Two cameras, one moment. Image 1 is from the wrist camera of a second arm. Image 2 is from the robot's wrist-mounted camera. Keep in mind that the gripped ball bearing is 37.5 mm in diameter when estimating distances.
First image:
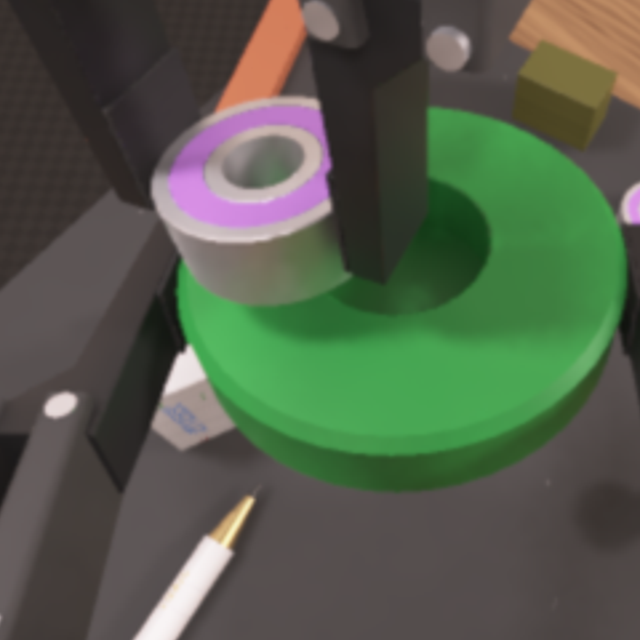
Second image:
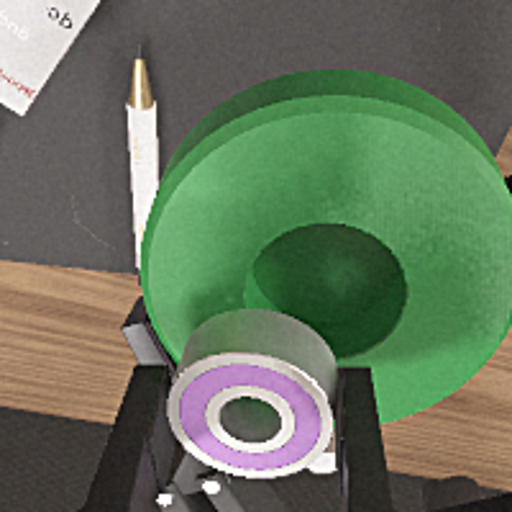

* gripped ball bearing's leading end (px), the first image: (286, 227)
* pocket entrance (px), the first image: (398, 238)
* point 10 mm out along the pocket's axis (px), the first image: (395, 204)
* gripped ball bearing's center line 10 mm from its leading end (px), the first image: (273, 188)
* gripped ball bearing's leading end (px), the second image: (260, 374)
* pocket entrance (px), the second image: (326, 297)
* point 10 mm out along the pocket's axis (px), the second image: (326, 322)
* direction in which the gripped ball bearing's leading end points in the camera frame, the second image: [0.06, -0.67, 0.74]
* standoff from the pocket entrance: 12 mm
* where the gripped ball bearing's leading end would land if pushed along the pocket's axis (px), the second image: (262, 344)
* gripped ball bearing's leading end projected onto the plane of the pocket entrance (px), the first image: (297, 266)
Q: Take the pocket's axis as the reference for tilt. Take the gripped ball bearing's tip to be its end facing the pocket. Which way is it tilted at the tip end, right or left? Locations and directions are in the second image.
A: right
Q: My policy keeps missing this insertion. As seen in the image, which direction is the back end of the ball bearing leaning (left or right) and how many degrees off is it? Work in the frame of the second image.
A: Left, 5 degrees
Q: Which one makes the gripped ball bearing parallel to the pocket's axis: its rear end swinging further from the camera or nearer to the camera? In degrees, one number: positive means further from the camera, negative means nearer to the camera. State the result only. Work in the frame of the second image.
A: 0
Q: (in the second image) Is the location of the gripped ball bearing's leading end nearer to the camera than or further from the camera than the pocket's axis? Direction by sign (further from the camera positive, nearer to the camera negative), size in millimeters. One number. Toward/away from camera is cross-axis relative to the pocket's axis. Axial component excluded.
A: +15
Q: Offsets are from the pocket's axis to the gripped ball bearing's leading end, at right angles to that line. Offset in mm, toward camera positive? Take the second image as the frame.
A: -15 mm
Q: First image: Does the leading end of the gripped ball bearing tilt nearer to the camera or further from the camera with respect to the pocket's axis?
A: nearer
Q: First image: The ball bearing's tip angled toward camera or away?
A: toward
